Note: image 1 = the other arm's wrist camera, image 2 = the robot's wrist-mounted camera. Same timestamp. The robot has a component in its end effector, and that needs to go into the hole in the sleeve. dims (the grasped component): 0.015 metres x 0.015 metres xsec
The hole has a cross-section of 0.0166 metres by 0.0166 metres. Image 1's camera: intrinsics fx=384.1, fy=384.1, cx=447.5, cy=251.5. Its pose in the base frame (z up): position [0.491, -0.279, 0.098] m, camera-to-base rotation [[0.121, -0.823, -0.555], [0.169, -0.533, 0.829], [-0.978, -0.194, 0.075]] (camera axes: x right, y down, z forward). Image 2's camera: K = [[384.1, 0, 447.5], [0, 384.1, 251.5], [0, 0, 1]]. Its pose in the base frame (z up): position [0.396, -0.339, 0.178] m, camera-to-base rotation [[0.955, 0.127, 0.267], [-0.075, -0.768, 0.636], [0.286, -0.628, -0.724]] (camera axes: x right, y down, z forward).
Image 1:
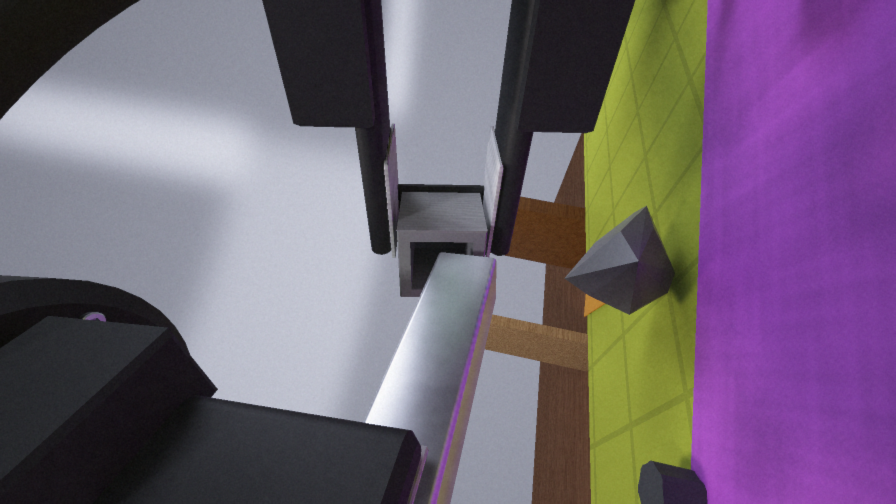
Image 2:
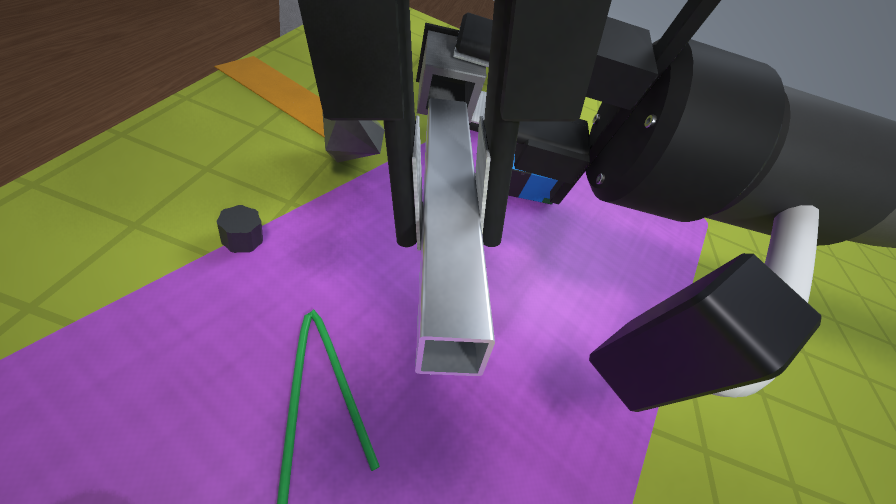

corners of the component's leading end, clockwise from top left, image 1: [438, 251], [496, 258], [495, 302], [442, 295]
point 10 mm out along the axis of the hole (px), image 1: [441, 292]
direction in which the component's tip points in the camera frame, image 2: [-0.02, -0.71, 0.71]
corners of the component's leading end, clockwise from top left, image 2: [429, 97], [467, 102], [461, 136], [426, 133]
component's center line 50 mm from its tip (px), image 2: [448, 191]
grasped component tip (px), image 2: [446, 118]
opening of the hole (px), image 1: [441, 267]
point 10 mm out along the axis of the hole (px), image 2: [449, 114]
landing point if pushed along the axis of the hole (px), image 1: [466, 266]
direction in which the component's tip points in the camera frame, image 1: [0.25, -0.58, 0.77]
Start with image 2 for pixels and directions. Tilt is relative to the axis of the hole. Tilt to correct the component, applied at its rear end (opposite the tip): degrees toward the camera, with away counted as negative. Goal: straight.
-16°
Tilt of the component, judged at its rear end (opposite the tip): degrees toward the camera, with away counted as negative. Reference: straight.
16°
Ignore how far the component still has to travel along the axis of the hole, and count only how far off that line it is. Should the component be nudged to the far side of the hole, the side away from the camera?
No
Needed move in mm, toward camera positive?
6.8 mm
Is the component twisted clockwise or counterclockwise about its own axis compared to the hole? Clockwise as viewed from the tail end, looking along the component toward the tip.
counterclockwise
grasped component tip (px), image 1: [467, 277]
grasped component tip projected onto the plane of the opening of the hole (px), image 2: [446, 110]
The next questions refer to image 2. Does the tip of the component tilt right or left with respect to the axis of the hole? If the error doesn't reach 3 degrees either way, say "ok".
ok
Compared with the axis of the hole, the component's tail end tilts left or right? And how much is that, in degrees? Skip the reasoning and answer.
right, 2 degrees
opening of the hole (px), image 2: [449, 96]
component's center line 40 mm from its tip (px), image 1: [422, 417]
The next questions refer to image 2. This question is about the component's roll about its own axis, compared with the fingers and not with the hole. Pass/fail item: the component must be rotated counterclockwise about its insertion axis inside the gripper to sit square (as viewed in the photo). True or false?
True
